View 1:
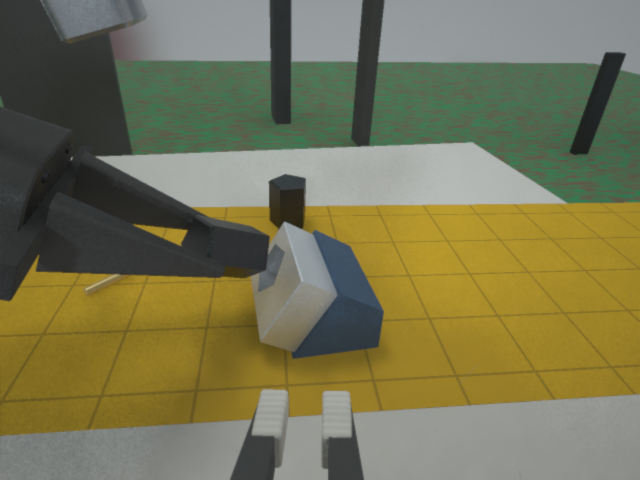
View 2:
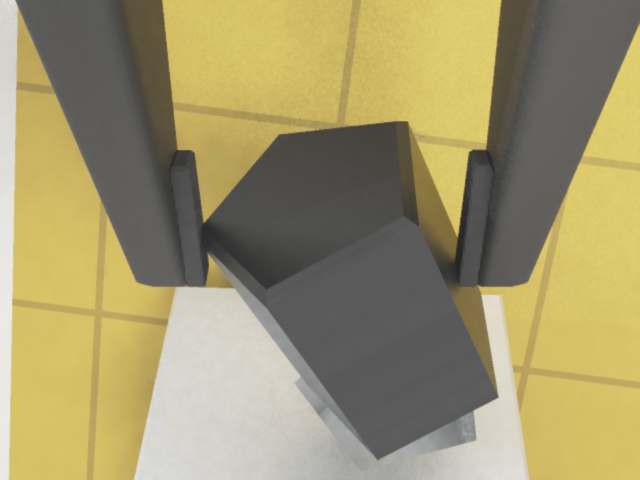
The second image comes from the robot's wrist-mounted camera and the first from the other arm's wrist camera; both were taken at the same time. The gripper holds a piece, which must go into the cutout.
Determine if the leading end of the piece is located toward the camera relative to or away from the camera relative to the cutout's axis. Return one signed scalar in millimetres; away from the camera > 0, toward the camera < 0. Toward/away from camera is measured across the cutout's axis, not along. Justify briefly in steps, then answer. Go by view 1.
View 1: leading end at [254, 252], cutout at [270, 267]
View 2: leading end at [407, 366], cutout at [391, 386]
Let g be the gap along the axis, d the offset away from view 1's camera, and s the offset downward in view 1
s ≈ -4.6 mm
In view 1 it looks 10.6 mm out along the axis: 0.93 g + 0.37 d = 10.6
In view 2 it looks 2.0 mm across the axis (right is positive): 0.83 d - 0.56 s = 2.0
Solving: g = 11.7 mm, d = -0.7 mm
Answer: -0.7
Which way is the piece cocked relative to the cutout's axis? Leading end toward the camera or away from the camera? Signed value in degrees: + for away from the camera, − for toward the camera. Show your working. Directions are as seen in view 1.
If it were straight, the piece would be seen about 71° from end-on
It's seen about 52° from end-on
Its rear end leans 71 - 52 = 19° toward the camera, so its leading end points away from the camera
Answer: 19
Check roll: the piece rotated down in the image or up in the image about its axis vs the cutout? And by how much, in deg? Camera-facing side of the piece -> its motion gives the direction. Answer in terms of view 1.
2 deg up
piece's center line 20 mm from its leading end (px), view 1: [223, 248]
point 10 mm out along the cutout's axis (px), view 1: [254, 261]
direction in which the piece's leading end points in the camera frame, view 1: [0.68, 0.14, 0.72]
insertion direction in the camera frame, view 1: [0.81, 0.37, 0.45]
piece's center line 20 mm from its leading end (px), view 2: [357, 280]
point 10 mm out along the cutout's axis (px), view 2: [395, 348]
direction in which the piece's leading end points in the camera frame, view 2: [0.39, 0.65, 0.65]
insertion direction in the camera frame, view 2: [0.01, 0.69, 0.73]
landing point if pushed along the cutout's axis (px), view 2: [402, 410]
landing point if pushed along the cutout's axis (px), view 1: [273, 260]
